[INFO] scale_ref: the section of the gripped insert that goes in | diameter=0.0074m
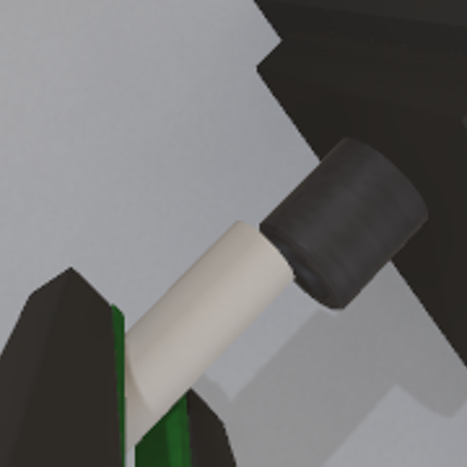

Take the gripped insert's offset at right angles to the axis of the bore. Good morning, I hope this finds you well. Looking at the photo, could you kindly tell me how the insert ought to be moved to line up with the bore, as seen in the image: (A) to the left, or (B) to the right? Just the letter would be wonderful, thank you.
B
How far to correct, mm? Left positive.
-3 mm
